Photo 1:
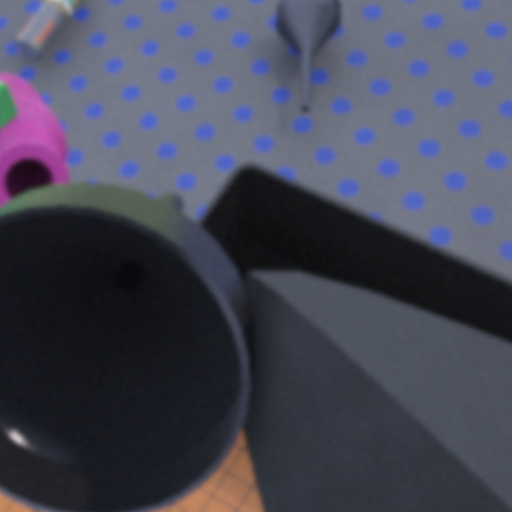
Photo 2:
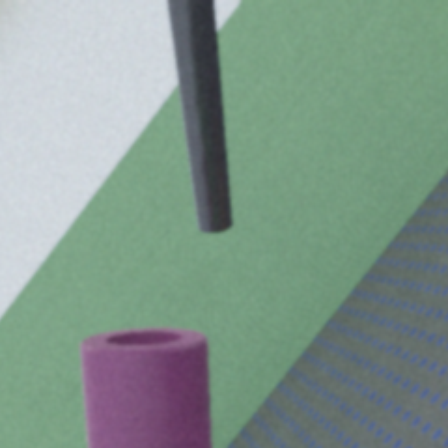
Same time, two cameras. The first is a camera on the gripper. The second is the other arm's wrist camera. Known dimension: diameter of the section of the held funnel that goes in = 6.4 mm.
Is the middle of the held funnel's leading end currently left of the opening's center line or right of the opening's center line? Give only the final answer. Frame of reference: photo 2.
right
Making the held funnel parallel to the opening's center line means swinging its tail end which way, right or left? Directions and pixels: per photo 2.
right
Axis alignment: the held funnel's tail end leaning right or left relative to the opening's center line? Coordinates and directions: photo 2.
left
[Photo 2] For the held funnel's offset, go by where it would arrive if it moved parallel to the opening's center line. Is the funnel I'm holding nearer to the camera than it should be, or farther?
It's farther than it should be.
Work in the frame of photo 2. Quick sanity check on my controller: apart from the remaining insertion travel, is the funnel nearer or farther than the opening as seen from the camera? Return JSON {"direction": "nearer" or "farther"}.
{"direction": "farther"}
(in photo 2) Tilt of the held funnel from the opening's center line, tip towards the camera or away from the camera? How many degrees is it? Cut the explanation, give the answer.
away, 21°
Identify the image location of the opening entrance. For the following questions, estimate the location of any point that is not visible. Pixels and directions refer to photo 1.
x=29, y=182
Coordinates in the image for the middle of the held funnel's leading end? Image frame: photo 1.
x=170, y=205
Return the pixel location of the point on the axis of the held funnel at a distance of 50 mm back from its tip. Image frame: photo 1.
x=114, y=302
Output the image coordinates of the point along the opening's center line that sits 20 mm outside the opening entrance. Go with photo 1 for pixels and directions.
x=38, y=207
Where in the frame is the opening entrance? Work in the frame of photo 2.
x=144, y=338
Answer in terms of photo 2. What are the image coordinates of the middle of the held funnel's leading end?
x=215, y=225
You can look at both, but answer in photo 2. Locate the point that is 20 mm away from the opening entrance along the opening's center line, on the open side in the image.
x=134, y=168
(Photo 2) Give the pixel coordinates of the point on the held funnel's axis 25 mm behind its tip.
x=195, y=42
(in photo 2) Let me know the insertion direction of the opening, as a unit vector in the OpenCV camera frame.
[0.03, 0.96, 0.29]
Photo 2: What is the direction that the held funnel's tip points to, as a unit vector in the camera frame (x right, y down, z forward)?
[0.09, 0.78, 0.62]
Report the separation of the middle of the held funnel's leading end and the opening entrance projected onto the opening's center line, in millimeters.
11.7 mm
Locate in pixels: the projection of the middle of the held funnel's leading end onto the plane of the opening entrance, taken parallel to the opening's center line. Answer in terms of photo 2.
x=218, y=307
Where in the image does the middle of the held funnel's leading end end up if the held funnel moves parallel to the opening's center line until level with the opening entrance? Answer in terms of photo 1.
x=156, y=191
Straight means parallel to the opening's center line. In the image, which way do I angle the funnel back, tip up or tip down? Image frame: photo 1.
Tip down
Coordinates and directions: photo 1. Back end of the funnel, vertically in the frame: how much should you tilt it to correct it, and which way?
2°, up
